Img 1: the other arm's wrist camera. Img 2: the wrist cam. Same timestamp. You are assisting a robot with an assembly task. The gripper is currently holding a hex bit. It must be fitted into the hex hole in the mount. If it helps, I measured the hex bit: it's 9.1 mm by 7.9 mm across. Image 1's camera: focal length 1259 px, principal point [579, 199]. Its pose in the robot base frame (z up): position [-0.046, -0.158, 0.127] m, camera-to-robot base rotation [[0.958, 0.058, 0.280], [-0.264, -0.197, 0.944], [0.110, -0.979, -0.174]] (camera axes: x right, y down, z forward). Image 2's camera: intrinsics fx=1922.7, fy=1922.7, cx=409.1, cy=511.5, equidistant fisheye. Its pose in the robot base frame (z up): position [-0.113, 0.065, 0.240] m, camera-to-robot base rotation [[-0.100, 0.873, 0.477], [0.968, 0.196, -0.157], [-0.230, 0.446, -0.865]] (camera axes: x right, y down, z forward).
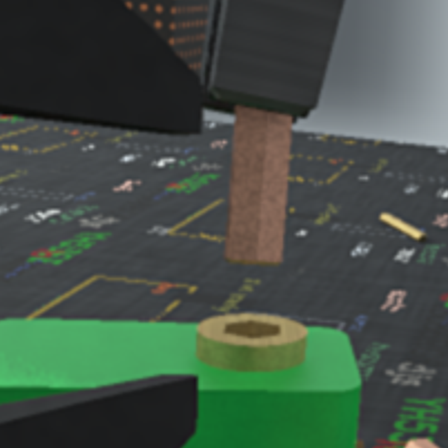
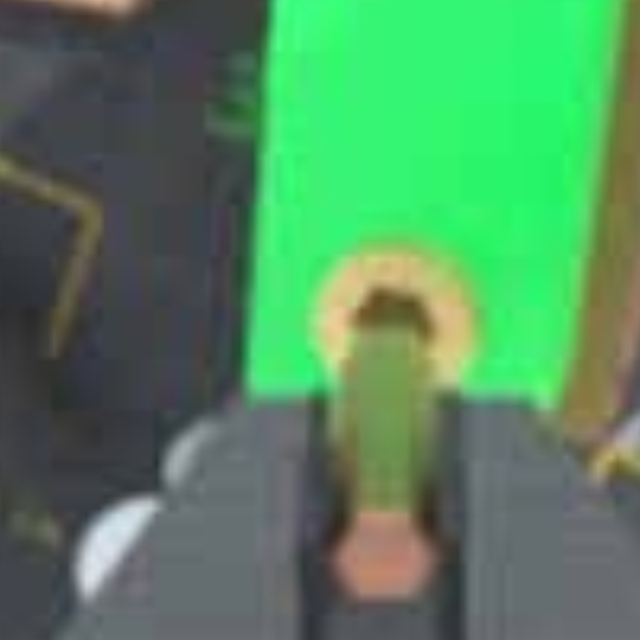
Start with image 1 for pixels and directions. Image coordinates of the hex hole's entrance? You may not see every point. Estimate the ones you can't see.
[252, 329]
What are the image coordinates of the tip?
[252, 264]
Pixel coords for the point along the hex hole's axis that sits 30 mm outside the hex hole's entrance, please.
[266, 131]
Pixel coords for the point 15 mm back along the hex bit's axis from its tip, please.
[259, 164]
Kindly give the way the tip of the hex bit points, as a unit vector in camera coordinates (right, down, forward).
[-0.06, 1.00, -0.06]
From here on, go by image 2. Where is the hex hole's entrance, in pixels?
[393, 328]
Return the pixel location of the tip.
[389, 362]
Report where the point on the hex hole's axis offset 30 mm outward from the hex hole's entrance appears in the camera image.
[309, 456]
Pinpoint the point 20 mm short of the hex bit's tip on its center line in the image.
[386, 462]
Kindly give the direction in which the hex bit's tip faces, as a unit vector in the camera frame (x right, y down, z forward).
[0.00, -0.49, 0.87]
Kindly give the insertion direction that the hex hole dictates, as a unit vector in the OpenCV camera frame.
[0.23, -0.45, 0.86]
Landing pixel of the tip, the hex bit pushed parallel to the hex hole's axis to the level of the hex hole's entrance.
[412, 325]
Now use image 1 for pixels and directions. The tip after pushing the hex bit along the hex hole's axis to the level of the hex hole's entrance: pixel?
[248, 325]
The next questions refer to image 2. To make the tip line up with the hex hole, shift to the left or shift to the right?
Left
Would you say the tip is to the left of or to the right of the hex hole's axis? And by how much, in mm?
1.9 mm right
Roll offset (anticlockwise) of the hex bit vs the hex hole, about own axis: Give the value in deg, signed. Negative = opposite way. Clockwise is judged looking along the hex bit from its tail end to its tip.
6
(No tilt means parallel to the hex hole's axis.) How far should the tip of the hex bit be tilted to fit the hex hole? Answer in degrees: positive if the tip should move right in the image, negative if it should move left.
+13°
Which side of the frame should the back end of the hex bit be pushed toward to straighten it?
Left
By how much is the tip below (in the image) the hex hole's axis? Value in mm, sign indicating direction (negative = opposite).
-0.4
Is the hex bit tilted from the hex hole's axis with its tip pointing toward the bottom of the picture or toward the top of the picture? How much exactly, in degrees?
2° up
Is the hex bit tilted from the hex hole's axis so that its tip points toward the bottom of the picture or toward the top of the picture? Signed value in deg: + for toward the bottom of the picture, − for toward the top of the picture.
-2
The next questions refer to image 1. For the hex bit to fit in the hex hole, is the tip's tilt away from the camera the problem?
No
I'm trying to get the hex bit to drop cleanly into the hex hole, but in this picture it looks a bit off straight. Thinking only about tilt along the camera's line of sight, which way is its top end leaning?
Away from the camera
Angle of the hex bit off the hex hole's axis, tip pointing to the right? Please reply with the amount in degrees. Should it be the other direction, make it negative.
-1
